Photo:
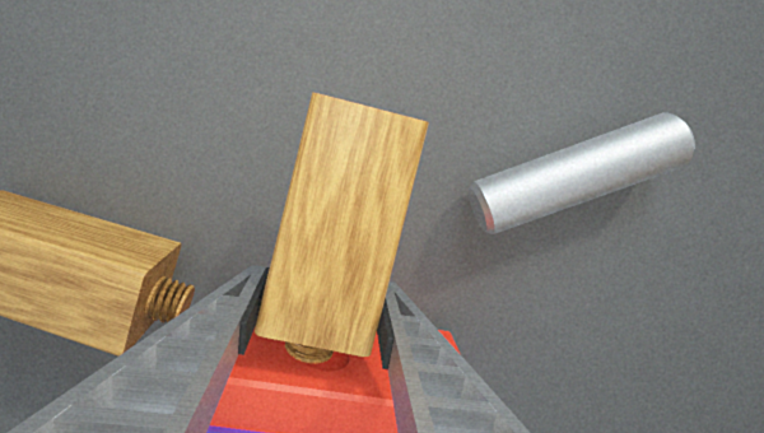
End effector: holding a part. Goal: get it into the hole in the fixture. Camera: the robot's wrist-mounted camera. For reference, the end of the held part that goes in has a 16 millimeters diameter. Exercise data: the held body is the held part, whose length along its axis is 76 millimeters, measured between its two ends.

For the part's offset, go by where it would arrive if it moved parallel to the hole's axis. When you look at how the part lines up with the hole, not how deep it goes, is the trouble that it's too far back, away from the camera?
No
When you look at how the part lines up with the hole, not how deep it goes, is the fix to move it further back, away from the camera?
Yes
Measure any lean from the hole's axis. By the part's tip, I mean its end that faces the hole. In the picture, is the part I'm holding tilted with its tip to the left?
Yes
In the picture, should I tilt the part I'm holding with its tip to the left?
No
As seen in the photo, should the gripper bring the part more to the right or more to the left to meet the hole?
It should bring it more to the right.
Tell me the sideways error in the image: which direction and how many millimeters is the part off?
Left, 5 mm
